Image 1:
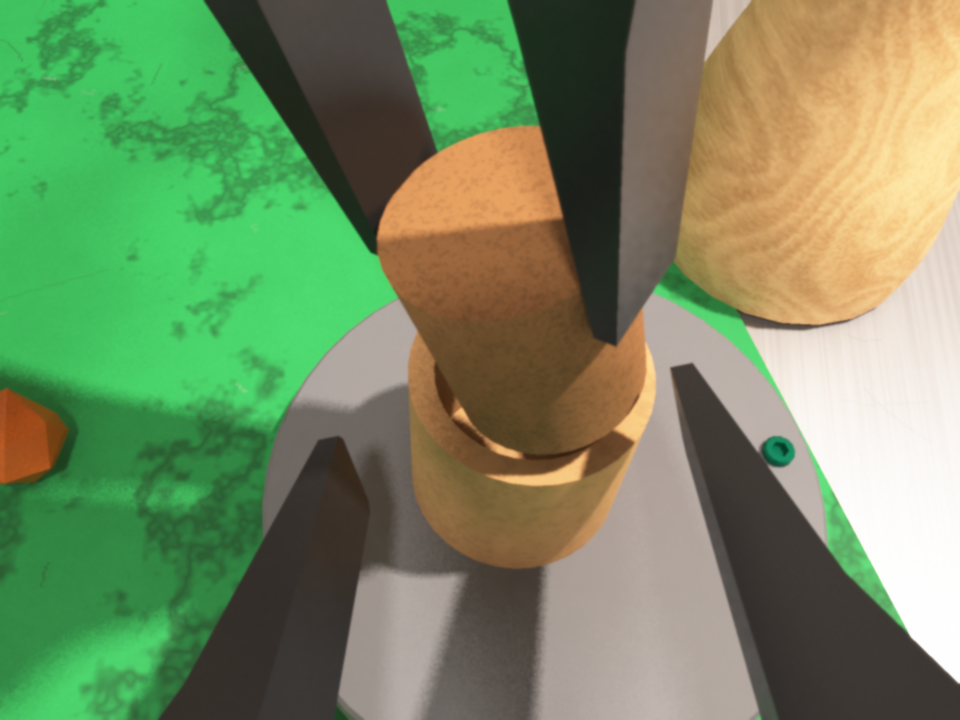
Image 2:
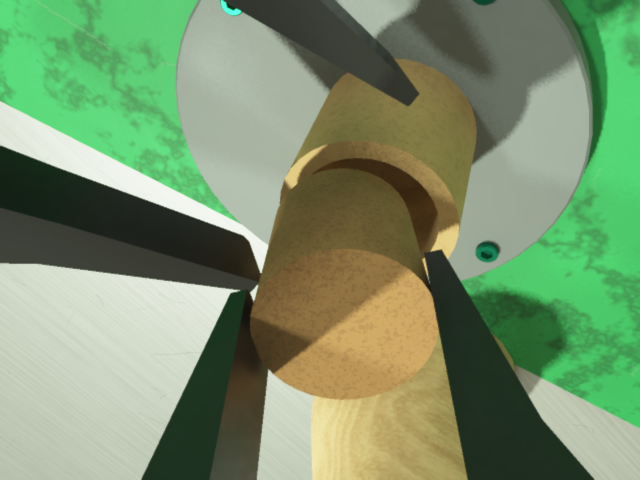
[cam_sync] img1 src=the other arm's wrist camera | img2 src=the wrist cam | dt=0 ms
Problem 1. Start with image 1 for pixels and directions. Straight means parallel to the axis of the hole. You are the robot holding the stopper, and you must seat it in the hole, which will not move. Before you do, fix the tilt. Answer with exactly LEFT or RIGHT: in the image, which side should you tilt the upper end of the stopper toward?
RIGHT
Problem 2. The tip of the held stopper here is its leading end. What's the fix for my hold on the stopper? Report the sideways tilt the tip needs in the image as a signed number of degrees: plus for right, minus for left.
-16.6°
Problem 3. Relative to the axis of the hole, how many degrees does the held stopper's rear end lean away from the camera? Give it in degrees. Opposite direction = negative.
1.0
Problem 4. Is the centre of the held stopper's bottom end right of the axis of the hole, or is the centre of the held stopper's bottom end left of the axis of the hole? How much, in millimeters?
Right, 3.1 mm
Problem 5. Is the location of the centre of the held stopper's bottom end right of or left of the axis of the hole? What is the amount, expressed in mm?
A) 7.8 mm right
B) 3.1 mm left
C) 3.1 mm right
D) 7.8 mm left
C
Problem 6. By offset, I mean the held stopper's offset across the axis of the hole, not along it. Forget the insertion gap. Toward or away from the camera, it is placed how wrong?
Too much toward the camera
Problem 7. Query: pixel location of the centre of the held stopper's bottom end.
(550, 371)
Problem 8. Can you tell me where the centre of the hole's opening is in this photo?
(532, 371)
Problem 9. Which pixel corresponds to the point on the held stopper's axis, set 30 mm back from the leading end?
(514, 252)
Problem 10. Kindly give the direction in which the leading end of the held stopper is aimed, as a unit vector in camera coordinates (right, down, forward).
[0.23, 0.57, 0.79]
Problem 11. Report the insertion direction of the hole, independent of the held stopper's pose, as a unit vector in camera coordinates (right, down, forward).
[-0.05, 0.52, 0.85]
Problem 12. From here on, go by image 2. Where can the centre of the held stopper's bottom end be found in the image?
(342, 230)
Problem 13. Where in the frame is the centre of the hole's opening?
(366, 219)
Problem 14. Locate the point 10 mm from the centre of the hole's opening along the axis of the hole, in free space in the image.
(357, 245)
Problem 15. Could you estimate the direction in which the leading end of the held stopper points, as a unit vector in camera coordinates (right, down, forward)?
[0.02, -0.51, 0.86]
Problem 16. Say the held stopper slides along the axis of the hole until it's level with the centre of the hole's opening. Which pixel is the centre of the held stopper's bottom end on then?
(348, 213)
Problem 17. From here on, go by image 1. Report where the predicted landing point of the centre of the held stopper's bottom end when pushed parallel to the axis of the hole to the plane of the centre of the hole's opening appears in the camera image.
(546, 390)
